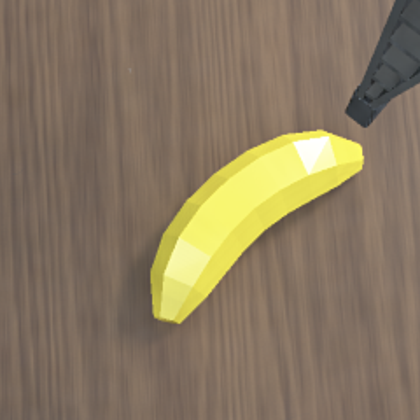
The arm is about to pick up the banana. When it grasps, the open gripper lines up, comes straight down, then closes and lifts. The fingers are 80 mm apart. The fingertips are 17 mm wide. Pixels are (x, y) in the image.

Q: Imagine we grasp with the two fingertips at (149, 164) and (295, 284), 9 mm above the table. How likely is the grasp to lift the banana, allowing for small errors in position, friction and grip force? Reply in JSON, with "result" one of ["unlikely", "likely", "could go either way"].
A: {"result": "likely"}
